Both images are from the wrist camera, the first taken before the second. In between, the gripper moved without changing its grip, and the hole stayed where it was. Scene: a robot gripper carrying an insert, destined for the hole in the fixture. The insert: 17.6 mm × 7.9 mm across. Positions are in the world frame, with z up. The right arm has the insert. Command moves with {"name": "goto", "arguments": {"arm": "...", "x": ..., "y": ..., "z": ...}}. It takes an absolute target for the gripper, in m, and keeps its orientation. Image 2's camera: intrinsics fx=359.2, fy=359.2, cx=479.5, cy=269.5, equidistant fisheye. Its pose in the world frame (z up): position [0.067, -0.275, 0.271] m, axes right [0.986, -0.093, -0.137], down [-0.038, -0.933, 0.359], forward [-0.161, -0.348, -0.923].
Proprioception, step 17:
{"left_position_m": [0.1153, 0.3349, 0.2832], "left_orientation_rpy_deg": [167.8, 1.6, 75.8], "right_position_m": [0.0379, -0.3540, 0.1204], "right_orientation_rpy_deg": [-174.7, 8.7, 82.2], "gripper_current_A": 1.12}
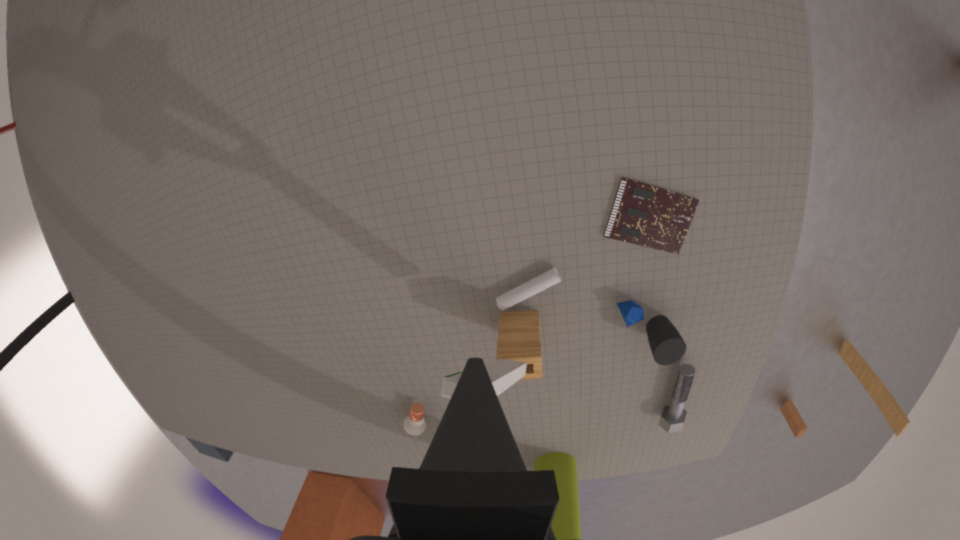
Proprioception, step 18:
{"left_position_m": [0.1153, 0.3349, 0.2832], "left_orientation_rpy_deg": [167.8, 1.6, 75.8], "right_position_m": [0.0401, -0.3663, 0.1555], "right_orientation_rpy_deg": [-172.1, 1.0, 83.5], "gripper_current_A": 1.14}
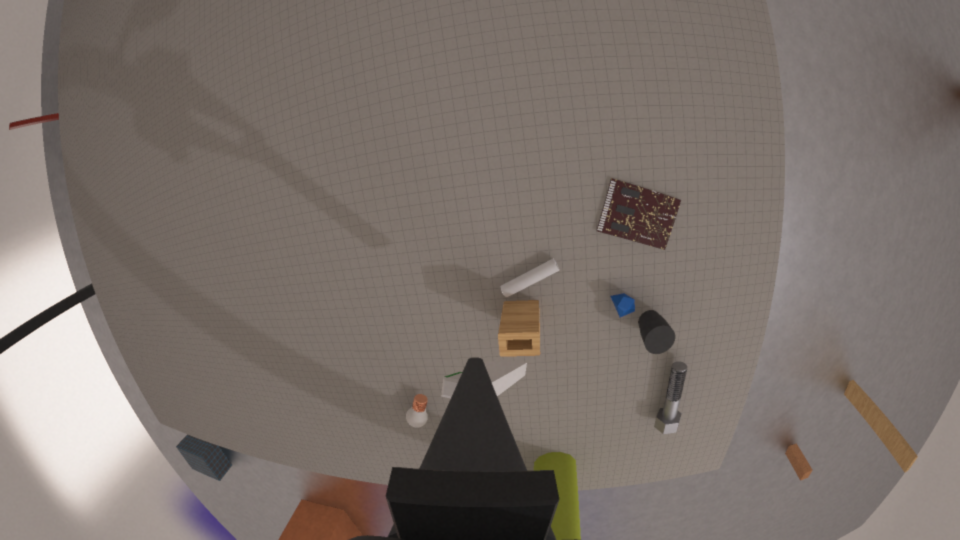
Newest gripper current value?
1.14 A
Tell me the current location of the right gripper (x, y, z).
[0.0401, -0.3663, 0.1555]
